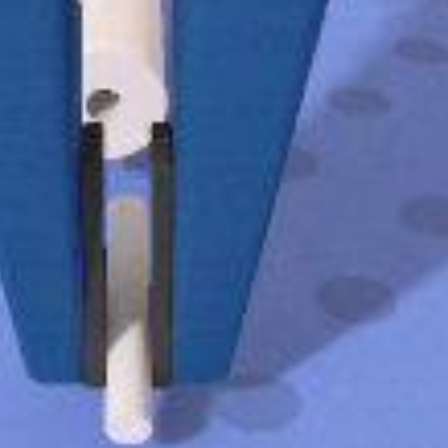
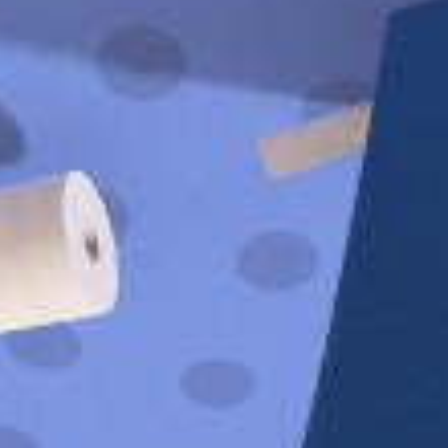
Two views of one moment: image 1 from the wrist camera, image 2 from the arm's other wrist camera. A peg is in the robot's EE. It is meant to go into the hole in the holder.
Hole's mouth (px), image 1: [104, 106]
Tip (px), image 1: [127, 209]
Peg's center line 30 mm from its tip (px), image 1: [128, 424]
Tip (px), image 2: [264, 160]
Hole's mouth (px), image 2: [91, 241]
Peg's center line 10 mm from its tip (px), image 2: [365, 124]
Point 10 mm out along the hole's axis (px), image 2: [191, 219]
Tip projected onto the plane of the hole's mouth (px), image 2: [84, 202]
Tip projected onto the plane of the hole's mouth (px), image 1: [126, 127]
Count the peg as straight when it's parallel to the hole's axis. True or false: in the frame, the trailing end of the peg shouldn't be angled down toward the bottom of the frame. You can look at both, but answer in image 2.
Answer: False
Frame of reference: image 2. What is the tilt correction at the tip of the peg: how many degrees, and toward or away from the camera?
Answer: 6° away from the camera
